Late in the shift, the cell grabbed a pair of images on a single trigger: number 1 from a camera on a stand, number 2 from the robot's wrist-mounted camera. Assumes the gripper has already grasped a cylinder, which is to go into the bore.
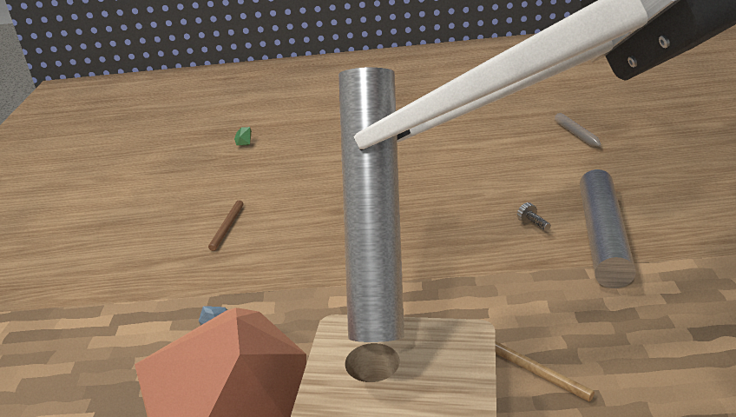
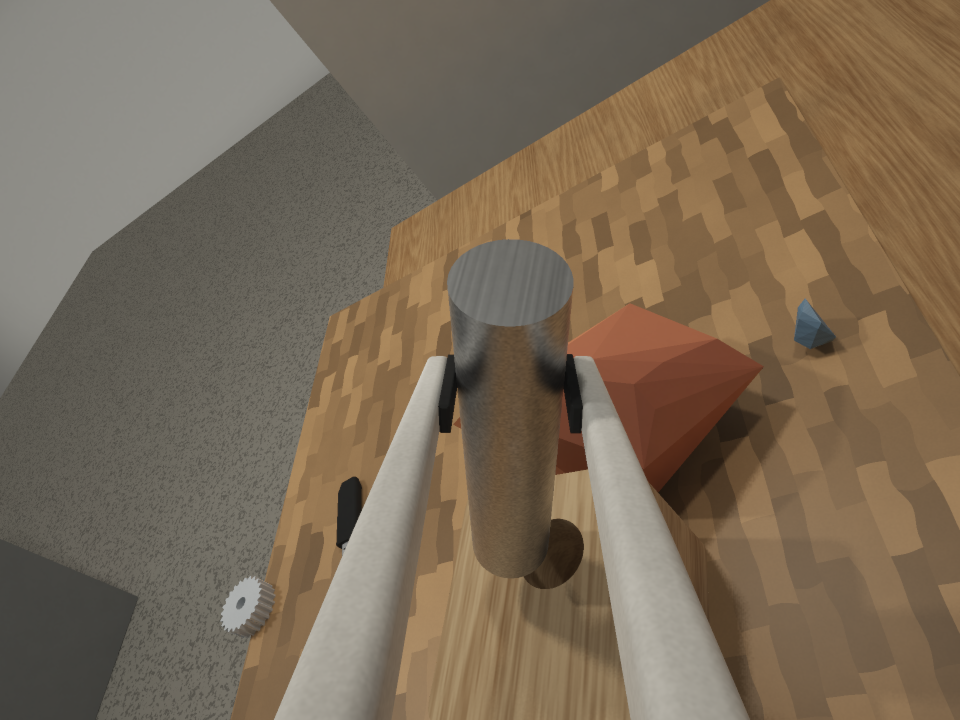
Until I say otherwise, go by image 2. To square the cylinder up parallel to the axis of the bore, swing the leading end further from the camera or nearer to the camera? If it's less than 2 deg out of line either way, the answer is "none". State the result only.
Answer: Nearer
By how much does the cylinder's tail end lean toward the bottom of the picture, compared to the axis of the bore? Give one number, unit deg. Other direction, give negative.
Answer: -21
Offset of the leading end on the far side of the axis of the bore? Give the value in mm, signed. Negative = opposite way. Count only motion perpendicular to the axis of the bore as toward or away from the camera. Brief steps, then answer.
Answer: Image 2: leading end at (510, 541), bore at (550, 552)
Image 1: leading end at (376, 337), bore at (372, 362)
Let g be the gap along the axis, d the offset away from image 2's camera, and s the offset downward in image 2
s ≈ 5.0 mm
In image 2 it looks 11.6 mm out along the axis: 0.62 g + 0.79 d - 0.01 s = 11.6
In image 1 it looks 9.8 mm out along the axis: 0.72 g - 0.46 d - 0.52 s = 9.8
Solving: g = 17.7 mm, d = 0.8 mm
=> 0.8
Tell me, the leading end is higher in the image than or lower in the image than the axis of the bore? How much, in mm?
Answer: Lower, 5.0 mm
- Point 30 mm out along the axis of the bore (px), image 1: (366, 307)
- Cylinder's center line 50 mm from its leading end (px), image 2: (510, 452)
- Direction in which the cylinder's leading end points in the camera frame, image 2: [0.03, 0.64, 0.76]
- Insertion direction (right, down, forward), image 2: [0.56, 0.57, 0.60]
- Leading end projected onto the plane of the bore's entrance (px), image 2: (539, 564)
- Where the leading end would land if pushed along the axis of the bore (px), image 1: (379, 368)
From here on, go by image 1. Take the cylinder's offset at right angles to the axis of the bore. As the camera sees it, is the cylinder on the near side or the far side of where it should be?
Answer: the near side
